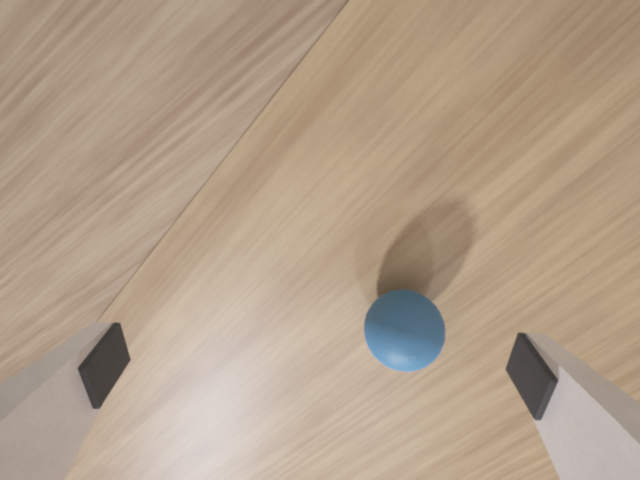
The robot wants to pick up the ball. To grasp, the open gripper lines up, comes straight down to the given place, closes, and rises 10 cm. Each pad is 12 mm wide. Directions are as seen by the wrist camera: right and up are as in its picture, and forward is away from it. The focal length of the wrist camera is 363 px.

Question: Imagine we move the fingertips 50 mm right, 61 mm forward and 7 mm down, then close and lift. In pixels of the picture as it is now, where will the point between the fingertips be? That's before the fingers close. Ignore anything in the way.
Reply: [439, 320]

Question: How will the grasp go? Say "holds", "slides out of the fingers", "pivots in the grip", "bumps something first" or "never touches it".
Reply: slides out of the fingers
